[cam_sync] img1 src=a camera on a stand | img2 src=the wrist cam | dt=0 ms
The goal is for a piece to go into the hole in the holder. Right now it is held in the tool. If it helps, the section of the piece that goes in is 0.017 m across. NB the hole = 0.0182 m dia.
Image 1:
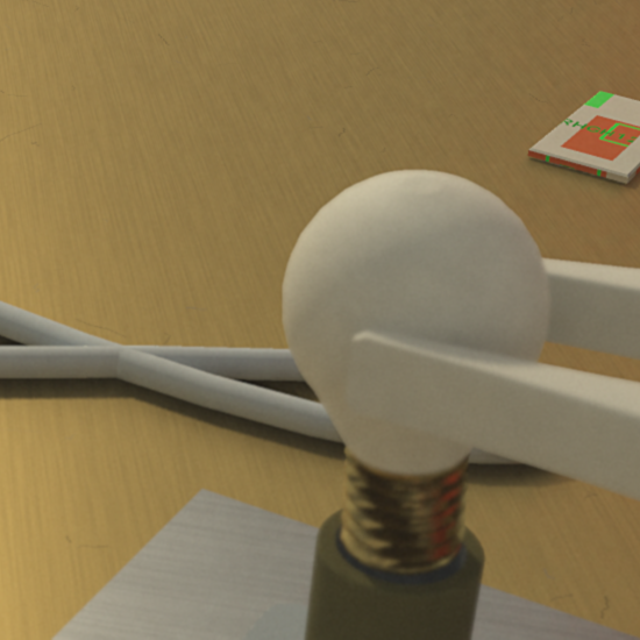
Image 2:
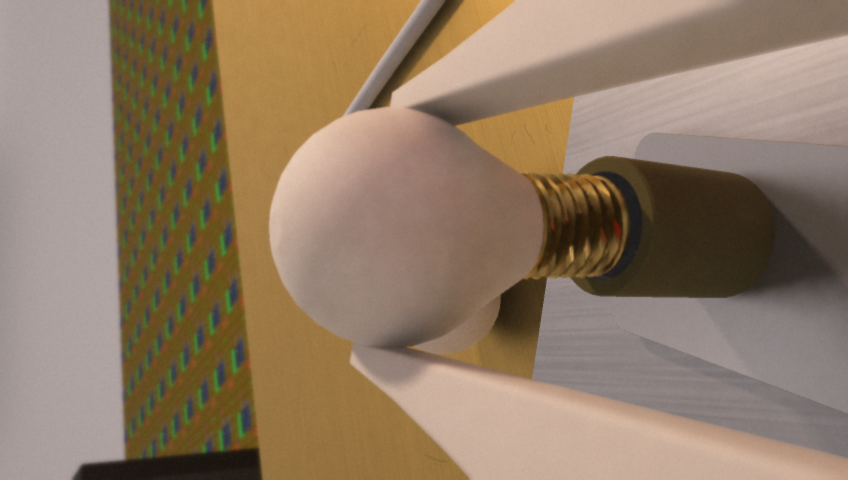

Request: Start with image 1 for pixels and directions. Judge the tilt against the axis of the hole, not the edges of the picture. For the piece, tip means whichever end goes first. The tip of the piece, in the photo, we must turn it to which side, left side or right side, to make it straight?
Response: left
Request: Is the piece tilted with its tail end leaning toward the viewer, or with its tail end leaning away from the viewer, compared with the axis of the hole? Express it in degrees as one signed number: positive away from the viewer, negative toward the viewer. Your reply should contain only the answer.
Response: -3
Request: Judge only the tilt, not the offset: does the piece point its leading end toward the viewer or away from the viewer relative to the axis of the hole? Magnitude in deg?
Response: Away, 3°
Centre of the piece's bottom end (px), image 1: (402, 540)
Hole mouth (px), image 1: (401, 545)
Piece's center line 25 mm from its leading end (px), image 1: (410, 386)
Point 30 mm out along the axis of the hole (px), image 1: (429, 355)
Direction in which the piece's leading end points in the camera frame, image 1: [-0.02, 0.87, 0.50]
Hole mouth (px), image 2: (601, 226)
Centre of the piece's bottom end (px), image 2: (597, 225)
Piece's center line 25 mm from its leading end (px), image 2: (466, 227)
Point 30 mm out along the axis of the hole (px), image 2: (448, 214)
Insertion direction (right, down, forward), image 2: [0.86, 0.05, 0.51]
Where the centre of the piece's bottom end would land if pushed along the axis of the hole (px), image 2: (601, 225)
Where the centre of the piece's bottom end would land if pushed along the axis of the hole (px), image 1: (401, 545)
